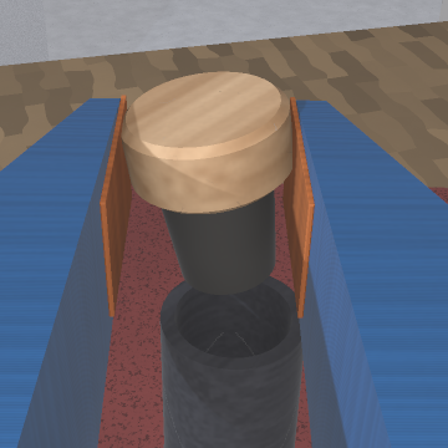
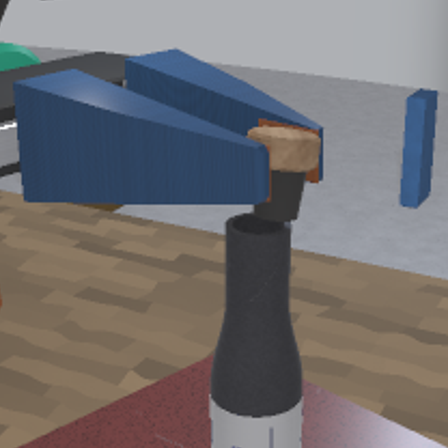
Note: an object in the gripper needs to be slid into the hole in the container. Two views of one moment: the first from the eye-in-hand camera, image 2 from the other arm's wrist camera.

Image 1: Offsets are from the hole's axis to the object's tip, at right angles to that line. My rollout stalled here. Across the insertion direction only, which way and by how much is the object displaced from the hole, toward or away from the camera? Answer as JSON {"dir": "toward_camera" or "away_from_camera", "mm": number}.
{"dir": "away_from_camera", "mm": 6.0}
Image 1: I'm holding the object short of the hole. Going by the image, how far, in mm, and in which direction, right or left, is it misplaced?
0.9 mm, left
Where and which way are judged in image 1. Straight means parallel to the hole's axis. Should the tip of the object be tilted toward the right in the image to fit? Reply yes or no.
no
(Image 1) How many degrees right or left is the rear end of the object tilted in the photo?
8.5° left.
